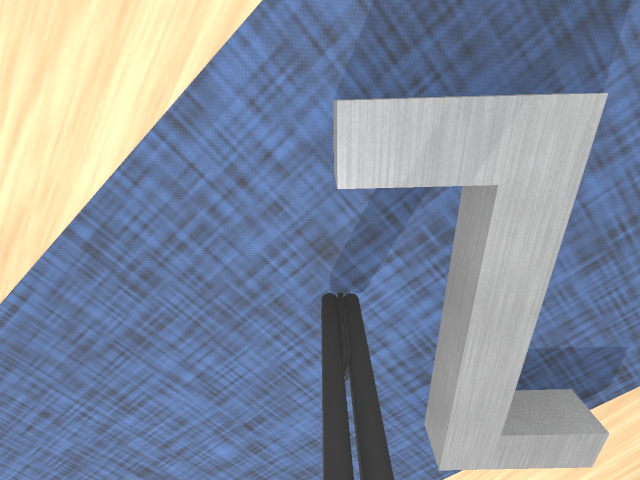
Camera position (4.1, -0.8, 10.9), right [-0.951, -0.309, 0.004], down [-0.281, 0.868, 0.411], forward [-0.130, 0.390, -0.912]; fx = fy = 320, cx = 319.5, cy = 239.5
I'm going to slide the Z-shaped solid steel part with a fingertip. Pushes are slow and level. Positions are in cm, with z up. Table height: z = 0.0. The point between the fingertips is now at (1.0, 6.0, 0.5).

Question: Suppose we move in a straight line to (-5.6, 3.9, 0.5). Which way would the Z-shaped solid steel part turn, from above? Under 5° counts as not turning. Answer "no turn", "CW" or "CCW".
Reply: no turn
